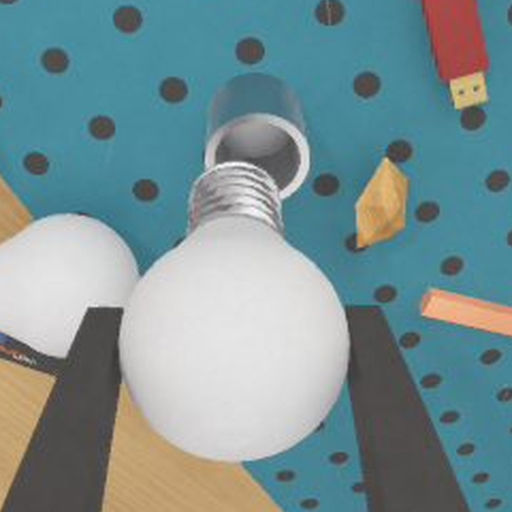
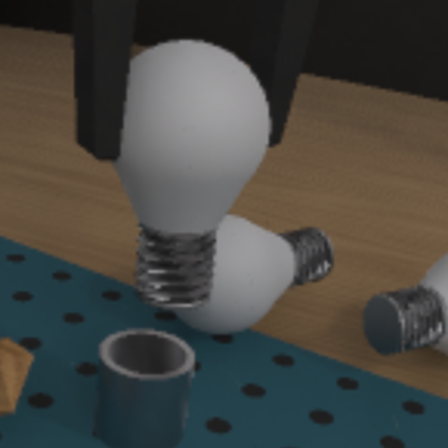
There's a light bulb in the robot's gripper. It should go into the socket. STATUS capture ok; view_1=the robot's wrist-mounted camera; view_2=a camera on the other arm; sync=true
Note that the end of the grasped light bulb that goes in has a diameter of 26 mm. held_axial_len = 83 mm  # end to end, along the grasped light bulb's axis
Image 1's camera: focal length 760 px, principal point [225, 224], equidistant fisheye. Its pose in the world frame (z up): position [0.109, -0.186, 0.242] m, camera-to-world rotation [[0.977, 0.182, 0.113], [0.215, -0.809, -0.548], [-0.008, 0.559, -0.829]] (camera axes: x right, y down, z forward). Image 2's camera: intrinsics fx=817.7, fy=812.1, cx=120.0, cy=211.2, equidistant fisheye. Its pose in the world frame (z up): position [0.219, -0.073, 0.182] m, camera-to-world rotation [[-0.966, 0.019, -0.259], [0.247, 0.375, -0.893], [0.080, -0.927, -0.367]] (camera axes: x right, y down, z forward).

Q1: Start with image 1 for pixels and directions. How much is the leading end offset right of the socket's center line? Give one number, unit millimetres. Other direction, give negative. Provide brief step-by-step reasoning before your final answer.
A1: Leading end at [234, 196], socket at [257, 160]
Gap along the axis ≈ 21.2 mm
Pushed straight in, it lands at [234, 160]
Its miss has a component of 22.7 px left
Scale that way ≈ 3.28 px/mm
Offset = 22.7 / 3.28 = 6.9 mm
=> -6.9
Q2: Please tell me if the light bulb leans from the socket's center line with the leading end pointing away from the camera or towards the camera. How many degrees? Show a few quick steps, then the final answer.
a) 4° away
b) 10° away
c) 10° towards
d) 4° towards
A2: Leading end at [234, 196]
50 mm back along its center line: [234, 324]
If it were straight, that would be at [235, 313]
The difference has a component of 11.3 px away from the camera
At about 3.29 px/mm, that's 11.3 / 3.29 = 3.4 mm
Its tail end leans asin(3.4 / 50) = 4° that way, so its leading end points towards the camera
=> d
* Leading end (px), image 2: [172, 295]
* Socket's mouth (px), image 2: [147, 353]
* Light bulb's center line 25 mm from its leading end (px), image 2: [178, 223]
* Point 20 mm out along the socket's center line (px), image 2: [153, 301]
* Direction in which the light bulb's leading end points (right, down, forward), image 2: [-0.05, 0.95, 0.31]
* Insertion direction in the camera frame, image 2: [-0.08, 0.93, 0.37]
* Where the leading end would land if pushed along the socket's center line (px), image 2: [165, 349]
